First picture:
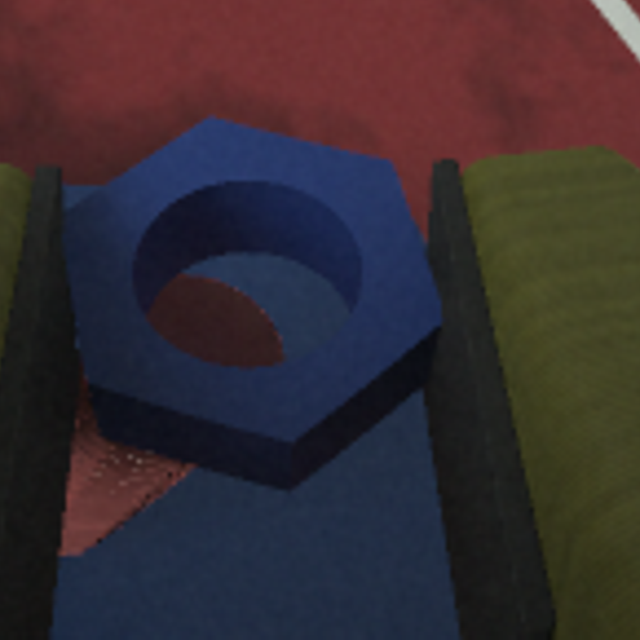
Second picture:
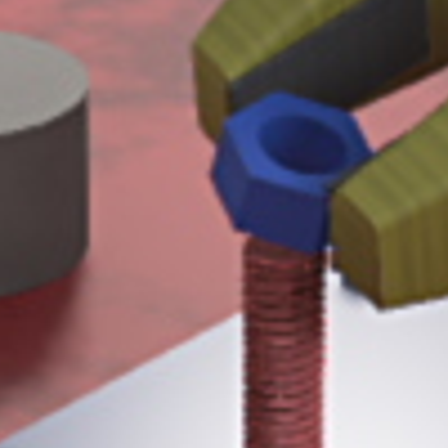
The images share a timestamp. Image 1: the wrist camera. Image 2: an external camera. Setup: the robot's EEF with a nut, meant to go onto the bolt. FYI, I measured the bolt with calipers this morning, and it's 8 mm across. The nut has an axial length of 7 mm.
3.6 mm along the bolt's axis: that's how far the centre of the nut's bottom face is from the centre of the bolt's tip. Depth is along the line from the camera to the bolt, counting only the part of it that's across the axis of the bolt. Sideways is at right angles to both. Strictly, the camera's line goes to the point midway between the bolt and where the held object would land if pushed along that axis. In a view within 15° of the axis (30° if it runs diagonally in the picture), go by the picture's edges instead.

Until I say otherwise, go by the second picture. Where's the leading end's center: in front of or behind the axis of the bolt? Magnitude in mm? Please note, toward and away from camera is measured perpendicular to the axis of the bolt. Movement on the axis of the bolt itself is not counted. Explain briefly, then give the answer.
The second picture: leading end at (285, 202), bolt at (284, 244)
The first picture: leading end at (248, 337), bolt at (198, 348)
Let g be the gap along the axis, d the offset away from the second picture's camera, and s the offset to the right in the second picture
s ≈ 0.0 mm
In the second picture it looks 3.8 mm out along the axis: 0.91 g + 0.41 d = 3.8
In the first picture it looks 1.2 mm across the axis (right is positive): 1.0 d - 0.06 s = 1.2
Solving: g = 3.6 mm, d = 1.2 mm
Answer: 1.2 mm behind
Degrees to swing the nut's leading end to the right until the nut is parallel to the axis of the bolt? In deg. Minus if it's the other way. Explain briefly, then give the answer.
Leading end at (285, 202)
10 mm back along its center line: (311, 117)
If it were straight, that would be at (285, 99)
The difference has a component of 25.7 px to the right
At about 11.17 px/mm, that's 25.7 / 11.17 = 2.3 mm
Its tail end leans asin(2.3 / 10) = 13° that way, so its leading end points to the left
Answer: +13
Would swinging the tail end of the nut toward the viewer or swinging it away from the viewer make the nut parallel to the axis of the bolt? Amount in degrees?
15° away
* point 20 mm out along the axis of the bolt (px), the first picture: (395, 134)
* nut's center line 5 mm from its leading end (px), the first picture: (247, 290)
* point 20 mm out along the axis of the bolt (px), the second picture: (285, 37)
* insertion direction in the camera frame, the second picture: [0.01, 0.84, 0.54]
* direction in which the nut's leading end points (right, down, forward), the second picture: [-0.21, 0.65, 0.73]
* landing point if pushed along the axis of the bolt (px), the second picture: (284, 239)
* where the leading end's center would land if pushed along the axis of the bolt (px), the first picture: (218, 366)
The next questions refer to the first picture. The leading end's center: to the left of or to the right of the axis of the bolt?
right
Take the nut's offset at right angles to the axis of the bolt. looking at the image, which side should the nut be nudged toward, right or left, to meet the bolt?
left
